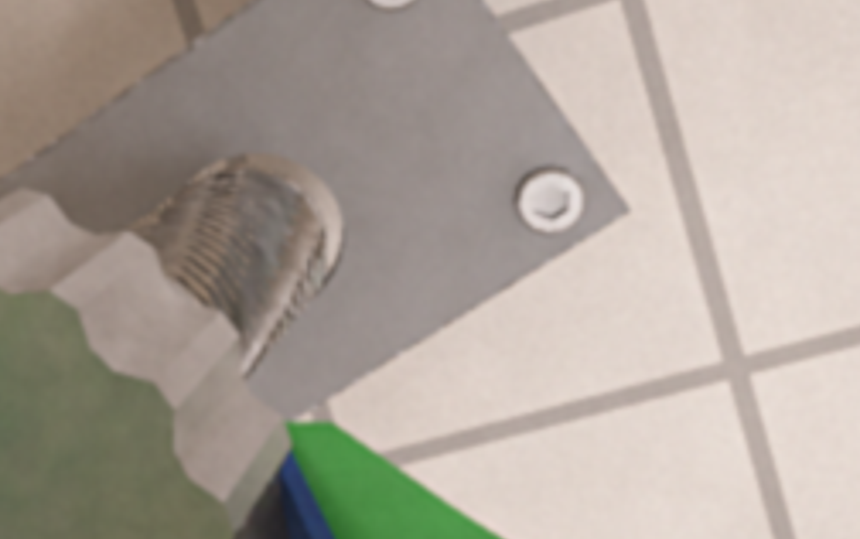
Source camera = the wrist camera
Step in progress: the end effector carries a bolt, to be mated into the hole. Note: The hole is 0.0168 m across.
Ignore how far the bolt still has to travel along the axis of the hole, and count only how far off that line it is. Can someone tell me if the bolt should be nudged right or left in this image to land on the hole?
It should be nudged right.

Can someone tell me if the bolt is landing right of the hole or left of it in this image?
It's landing left of it.

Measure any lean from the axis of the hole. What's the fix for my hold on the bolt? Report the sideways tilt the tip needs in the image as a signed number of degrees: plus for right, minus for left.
-11°

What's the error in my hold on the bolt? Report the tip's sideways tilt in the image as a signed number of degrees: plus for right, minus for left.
11°

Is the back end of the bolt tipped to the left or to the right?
left
